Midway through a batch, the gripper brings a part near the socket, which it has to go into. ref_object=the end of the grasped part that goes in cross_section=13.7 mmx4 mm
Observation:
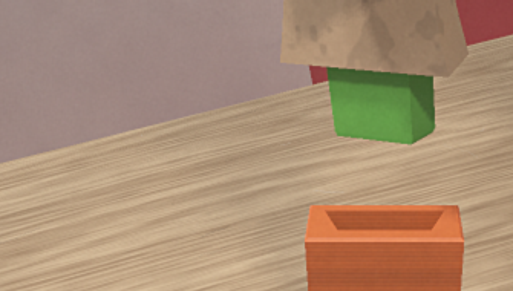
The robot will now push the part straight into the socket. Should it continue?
No. Swing the part's rear end 5° right and 4° to the far side, pivoting on its tip. Roll it 24° counterclockwise, as seen from its rear end. Shift the part 0.6 mm right and 5.6 mm to the near side. Then push it straight in.
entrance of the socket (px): (384, 220)
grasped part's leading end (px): (379, 133)
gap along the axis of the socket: 9.3 mm
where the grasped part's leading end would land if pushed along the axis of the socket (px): (380, 200)
